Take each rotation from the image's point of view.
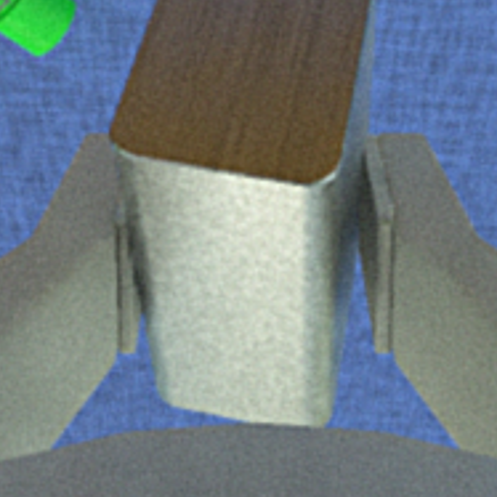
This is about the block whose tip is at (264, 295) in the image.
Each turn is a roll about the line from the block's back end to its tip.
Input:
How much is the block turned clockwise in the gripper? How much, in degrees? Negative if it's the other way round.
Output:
12

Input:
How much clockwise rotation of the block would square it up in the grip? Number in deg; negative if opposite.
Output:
-12
